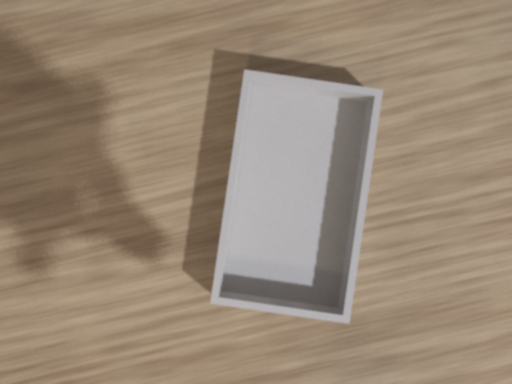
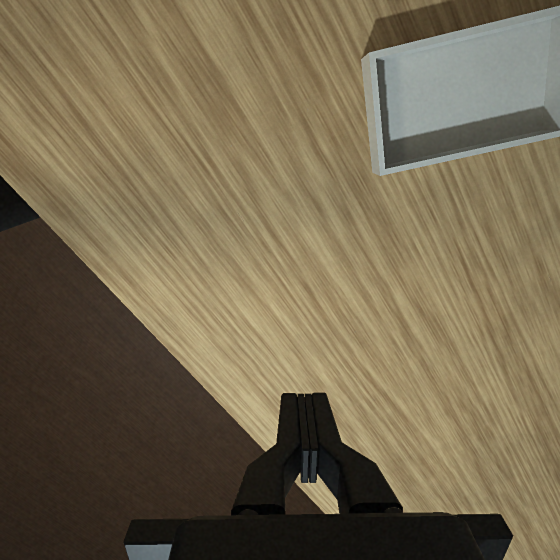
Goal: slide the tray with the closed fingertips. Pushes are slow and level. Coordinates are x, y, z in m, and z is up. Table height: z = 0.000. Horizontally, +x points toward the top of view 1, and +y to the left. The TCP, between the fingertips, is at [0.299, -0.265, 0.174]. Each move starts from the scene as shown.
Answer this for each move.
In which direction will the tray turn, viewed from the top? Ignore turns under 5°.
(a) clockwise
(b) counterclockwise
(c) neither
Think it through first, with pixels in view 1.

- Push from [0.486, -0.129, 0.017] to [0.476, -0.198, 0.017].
Center of mass: [294, 196]
Path: [176, 137] to [302, 155]
Looking along the push, its line passes 0.023 m left of the center of mass.
Pushing on the left turns it clockwise.
Answer: a

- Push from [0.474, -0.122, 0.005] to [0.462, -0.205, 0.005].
Center of mass: [294, 196]
Path: [169, 160] to [312, 181]
Looking along the push, its line passes 0.010 m left of the center of mass.
Pushing on the left turns it clockwise.
Answer: a

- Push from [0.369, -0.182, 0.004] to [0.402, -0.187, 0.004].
Center of mass: [294, 196]
Path: [273, 342] to [281, 284]
The line of the push goes through the center of mass.
That leaves almost no lever to turn it.
Answer: c
